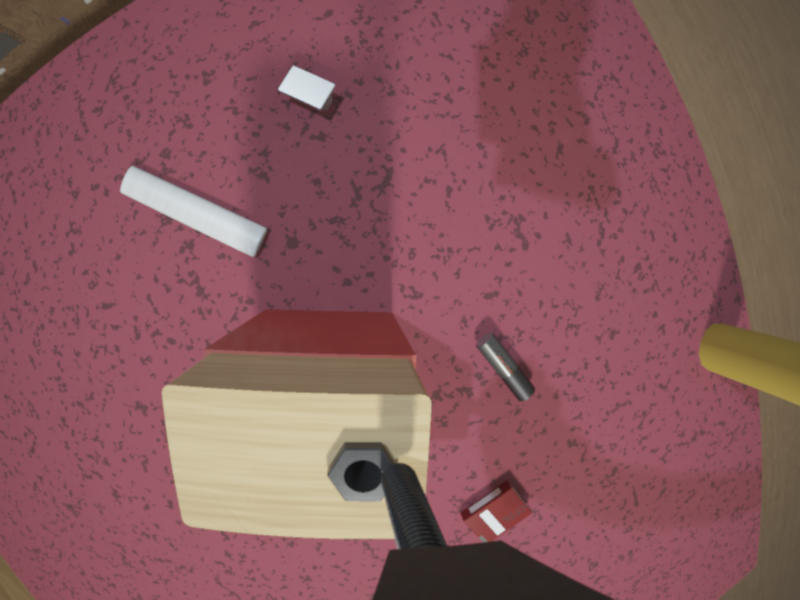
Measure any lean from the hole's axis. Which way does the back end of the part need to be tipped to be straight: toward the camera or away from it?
The back end needs to be tipped away from the camera.
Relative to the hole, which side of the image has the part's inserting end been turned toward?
Left
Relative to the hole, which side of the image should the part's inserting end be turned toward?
Right
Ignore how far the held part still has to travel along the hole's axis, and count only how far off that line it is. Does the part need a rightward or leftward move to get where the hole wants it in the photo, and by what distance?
Leftward, 9.6 mm
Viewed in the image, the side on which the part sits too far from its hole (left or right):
Right
